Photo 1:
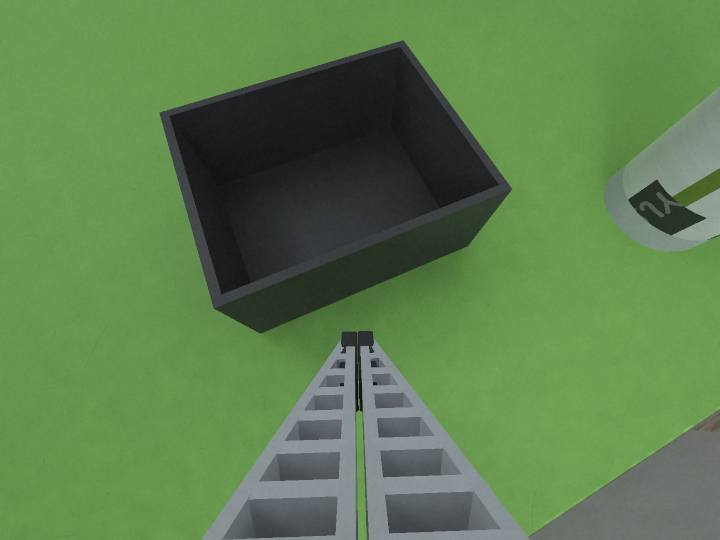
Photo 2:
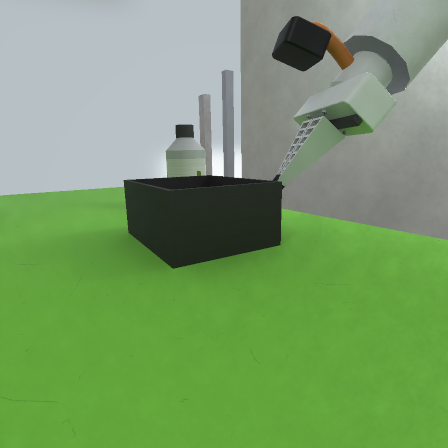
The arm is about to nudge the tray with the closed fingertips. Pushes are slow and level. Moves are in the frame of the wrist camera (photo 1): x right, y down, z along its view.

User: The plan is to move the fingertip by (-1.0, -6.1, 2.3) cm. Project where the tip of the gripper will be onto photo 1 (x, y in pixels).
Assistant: (336, 196)

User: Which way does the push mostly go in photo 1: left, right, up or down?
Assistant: up

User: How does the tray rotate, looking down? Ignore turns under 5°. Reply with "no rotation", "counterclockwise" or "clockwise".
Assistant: no rotation
